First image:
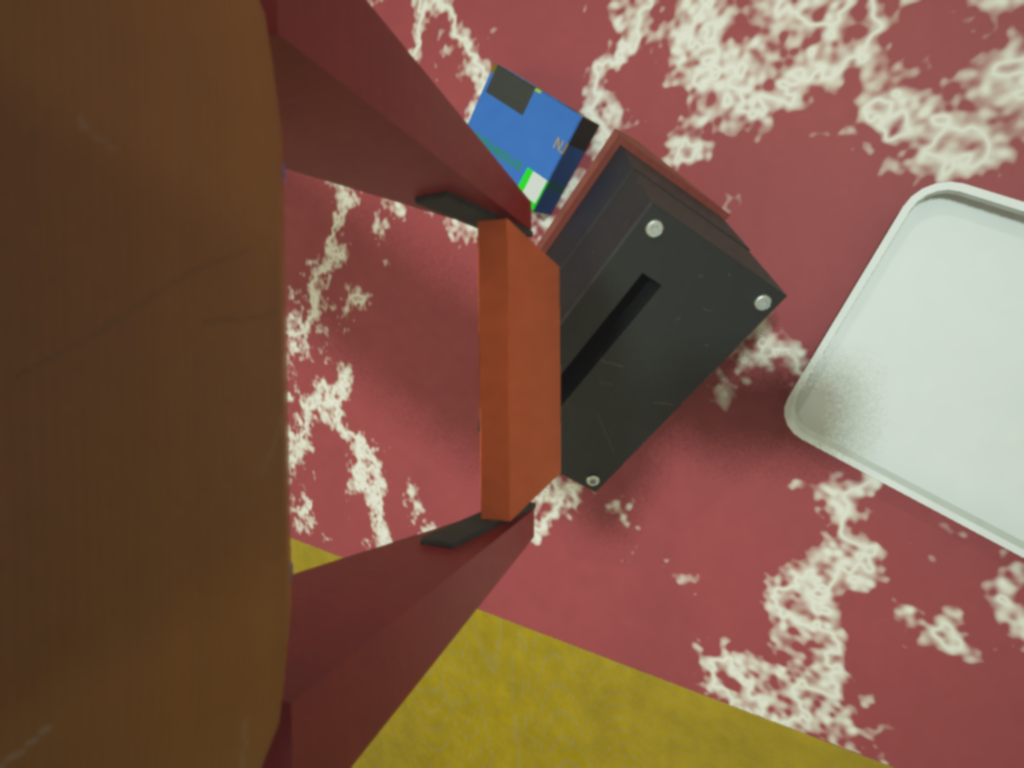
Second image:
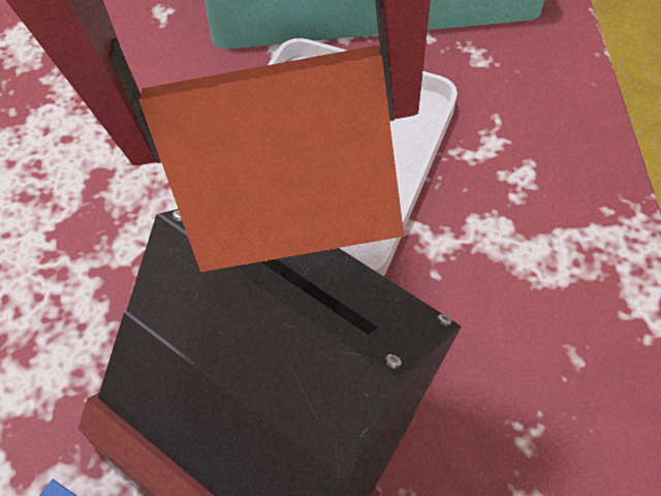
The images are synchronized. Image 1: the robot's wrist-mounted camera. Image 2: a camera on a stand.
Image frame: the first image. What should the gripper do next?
Swing the held component's tail end 9 deg right and 32 deg away from the camera, pivoting on its leading end. Twist it 38 deg clockwise, as seen from its tail end. Move the held component 0.013 m right and 0.006 m away from the camera. Then push it straight in.

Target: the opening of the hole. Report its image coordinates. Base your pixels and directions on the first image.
(591, 354)

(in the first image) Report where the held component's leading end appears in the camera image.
(550, 370)

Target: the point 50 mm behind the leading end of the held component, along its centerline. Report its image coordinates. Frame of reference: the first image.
(505, 370)

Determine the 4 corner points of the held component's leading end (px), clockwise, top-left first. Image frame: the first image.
(538, 268), (559, 266), (561, 472), (540, 471)

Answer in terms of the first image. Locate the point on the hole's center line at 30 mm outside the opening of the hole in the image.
(597, 404)

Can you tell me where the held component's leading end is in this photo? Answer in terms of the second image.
(301, 248)

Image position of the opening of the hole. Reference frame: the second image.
(295, 278)

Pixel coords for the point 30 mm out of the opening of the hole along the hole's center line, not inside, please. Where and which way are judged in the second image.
(328, 200)

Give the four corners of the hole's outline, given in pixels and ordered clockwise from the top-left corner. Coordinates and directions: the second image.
(217, 232), (231, 228), (378, 327), (368, 334)

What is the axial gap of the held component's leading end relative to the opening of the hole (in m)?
0.018 m

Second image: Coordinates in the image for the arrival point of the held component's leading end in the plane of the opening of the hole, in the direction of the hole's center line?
(281, 296)

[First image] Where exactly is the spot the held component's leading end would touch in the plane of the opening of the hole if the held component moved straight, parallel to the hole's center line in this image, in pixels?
(549, 342)

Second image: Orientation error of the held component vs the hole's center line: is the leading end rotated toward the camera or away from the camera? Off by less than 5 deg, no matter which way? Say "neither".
Away

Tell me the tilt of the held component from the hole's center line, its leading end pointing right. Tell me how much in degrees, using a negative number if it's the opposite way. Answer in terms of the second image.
+27

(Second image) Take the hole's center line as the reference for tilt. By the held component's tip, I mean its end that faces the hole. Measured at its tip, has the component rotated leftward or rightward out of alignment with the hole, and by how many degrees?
Rightward, 27°
